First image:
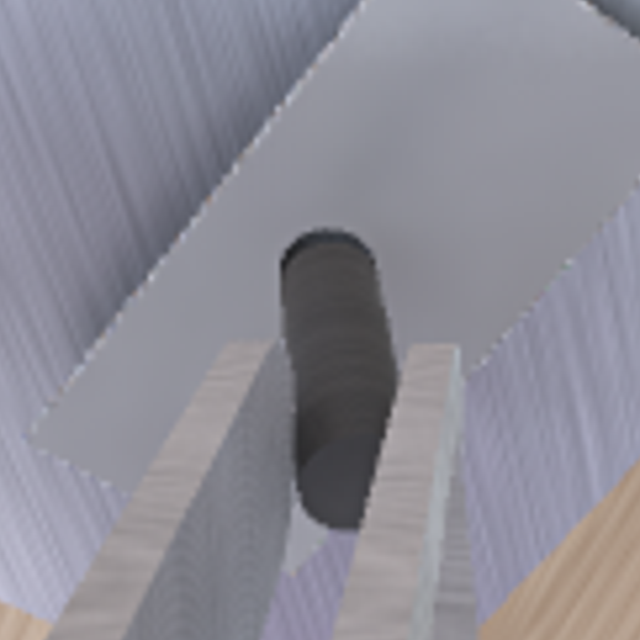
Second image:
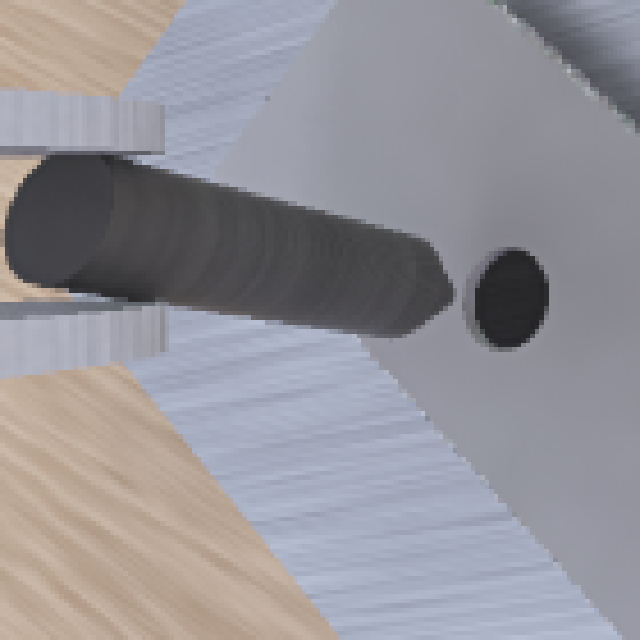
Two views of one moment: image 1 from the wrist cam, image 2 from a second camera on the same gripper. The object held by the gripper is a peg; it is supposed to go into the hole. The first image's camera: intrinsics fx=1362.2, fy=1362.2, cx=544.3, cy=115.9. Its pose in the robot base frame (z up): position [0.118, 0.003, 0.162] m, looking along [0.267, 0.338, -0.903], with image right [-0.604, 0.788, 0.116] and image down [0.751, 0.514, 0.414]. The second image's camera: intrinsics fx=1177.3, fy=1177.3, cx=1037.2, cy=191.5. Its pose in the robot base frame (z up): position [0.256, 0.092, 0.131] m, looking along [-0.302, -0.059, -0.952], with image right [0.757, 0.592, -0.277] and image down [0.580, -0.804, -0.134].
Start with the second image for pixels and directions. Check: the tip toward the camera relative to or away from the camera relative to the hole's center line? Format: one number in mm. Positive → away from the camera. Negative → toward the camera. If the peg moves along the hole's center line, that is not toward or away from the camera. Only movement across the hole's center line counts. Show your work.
The second image: tip at (444, 296), hole at (505, 298)
The first image: tip at (325, 254), hole at (328, 270)
Let g be the gap along the axis, d the offset away from the second image's camera, and s the offset downward in the second image
s ≈ 0.1 mm
In the second image it looks 5.6 mm out along the axis: 0.65 g + 0.76 d = 5.6
In the first image it looks -1.6 mm out along the axis: 0.51 g - 0.86 d + 0.04 s = -1.6
Solving: g = 3.8 mm, d = 4.1 mm
Answer: 4.1

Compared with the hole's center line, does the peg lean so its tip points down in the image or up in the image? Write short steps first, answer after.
Tip at (444, 296)
30 mm back along its center line: (155, 236)
If it were straight, that would be at (144, 276)
The difference has a component of 40.9 px up in the image
At about 13.33 px/mm, that's 40.9 / 13.33 = 3.1 mm
Its rear end leans asin(3.1 / 30) = 6° that way, so its tip points down in the image
Answer: Down
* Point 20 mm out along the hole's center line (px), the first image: (322, 376)
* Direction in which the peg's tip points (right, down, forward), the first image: [-0.22, -0.42, 0.88]
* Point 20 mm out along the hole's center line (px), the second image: (340, 287)
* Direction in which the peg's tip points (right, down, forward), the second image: [0.26, 0.23, 0.94]
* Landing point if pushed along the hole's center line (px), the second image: (471, 297)
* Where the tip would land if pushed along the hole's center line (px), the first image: (326, 237)

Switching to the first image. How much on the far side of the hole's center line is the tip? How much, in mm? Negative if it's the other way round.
-4.1

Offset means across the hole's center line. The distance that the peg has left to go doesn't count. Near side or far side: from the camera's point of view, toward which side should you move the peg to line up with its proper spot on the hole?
Far side
